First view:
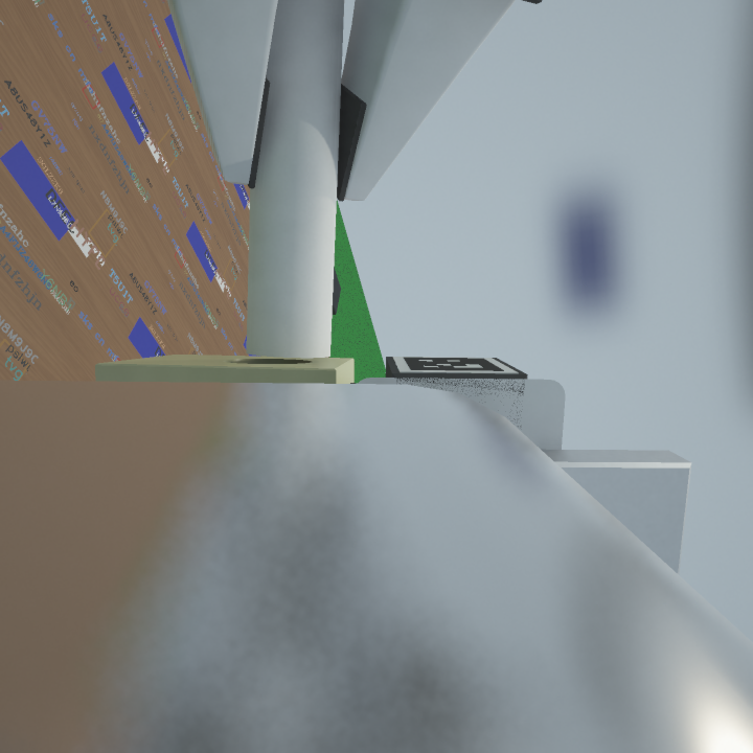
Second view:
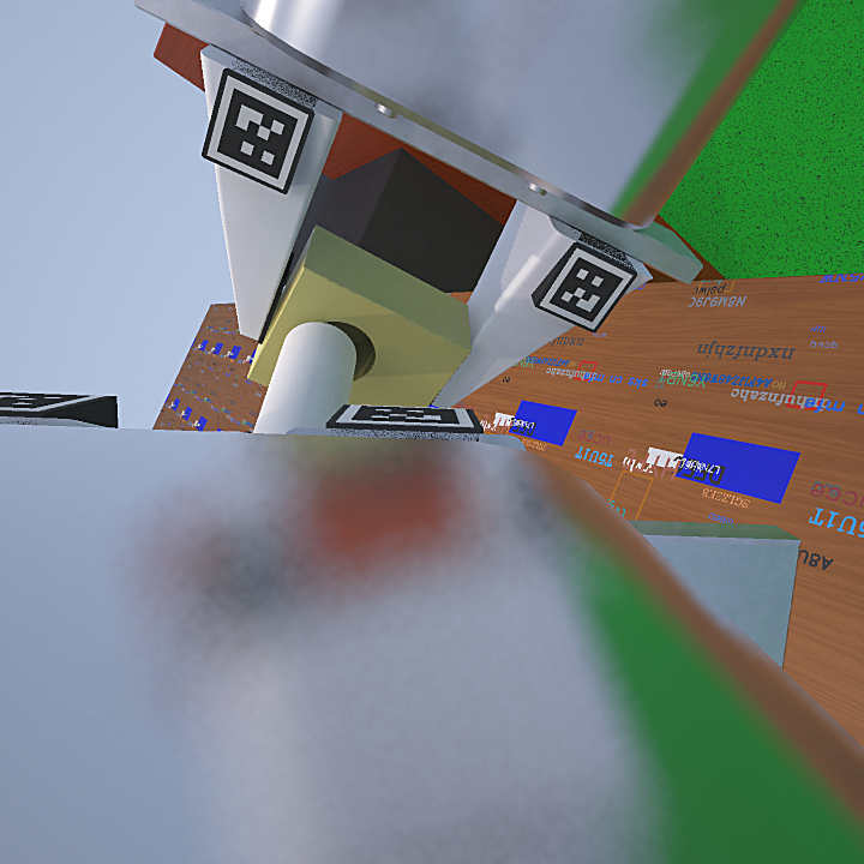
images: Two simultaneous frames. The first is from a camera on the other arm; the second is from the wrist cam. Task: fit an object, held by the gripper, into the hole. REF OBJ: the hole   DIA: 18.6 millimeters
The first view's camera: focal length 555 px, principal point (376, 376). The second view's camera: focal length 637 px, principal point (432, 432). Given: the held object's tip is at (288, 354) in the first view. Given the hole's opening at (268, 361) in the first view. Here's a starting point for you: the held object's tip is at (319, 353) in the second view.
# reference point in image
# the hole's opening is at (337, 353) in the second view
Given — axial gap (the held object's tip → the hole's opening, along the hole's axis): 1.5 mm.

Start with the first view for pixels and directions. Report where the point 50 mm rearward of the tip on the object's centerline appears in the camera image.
(296, 111)
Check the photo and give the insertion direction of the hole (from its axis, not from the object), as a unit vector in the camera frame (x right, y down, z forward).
[-0.02, 1.00, 0.09]
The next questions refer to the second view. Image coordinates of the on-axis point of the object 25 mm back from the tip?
(303, 419)
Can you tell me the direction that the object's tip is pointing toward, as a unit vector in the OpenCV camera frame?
[0.01, -0.65, 0.76]
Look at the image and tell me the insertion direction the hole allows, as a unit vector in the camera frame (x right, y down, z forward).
[-0.01, -0.68, 0.74]
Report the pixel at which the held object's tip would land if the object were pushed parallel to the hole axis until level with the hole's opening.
(320, 350)
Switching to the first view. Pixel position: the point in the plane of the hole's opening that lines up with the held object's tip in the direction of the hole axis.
(288, 361)
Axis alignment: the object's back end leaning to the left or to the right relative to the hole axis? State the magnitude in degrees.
Right, 1 degree
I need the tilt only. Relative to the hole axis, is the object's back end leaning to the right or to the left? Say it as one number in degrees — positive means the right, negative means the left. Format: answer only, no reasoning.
1
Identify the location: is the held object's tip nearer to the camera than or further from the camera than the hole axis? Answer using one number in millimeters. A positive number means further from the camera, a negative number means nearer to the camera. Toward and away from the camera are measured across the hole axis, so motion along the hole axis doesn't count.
0.3
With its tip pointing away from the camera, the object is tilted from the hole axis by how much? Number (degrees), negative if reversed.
1
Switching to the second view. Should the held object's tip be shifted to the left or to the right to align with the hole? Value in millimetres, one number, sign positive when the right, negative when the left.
4.2
